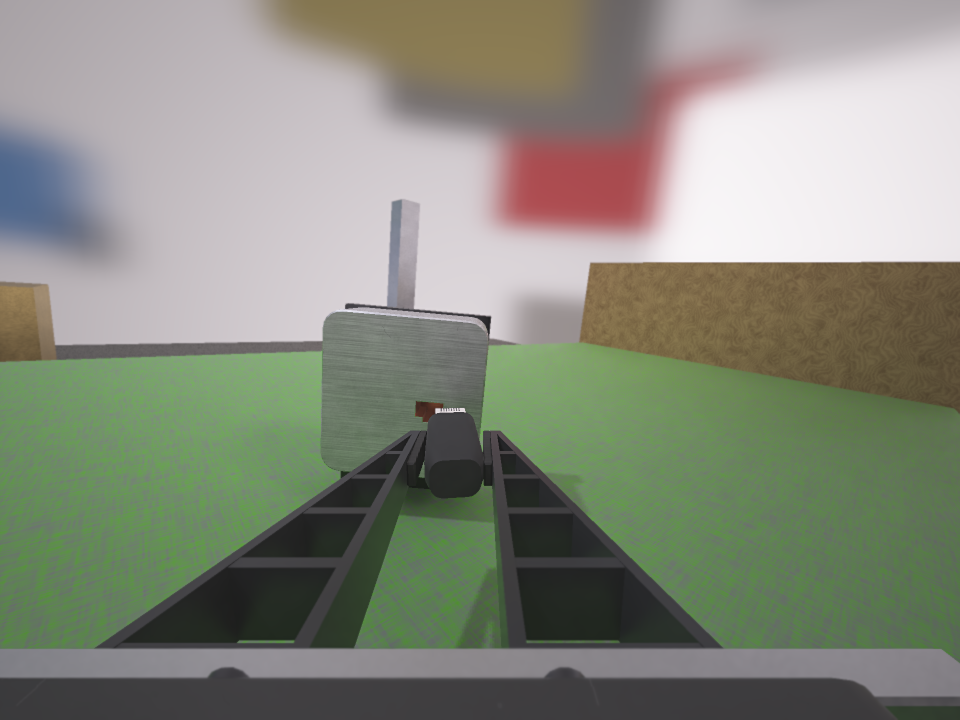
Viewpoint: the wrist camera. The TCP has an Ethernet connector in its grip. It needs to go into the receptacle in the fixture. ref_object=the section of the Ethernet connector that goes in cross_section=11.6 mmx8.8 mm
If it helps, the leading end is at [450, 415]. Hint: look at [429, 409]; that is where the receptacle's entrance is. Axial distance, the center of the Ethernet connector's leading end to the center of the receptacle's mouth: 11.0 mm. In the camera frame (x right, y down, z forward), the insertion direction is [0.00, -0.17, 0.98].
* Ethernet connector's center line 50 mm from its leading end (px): [455, 476]
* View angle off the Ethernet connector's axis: 19°
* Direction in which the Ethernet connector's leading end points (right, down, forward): [-0.11, -0.18, 0.98]
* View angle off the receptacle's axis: 19°
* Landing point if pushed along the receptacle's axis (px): [452, 407]
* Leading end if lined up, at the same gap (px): [425, 418]
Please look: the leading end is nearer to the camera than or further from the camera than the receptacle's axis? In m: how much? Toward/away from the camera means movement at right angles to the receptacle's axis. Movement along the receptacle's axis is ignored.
Nearer, 0.004 m
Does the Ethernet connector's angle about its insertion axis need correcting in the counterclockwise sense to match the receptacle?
No.
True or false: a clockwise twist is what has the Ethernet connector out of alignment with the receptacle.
False
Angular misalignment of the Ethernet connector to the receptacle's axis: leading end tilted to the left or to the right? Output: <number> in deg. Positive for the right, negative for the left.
-6
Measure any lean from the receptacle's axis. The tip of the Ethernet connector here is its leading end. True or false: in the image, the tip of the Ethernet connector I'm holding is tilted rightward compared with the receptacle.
False
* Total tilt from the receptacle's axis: 6°
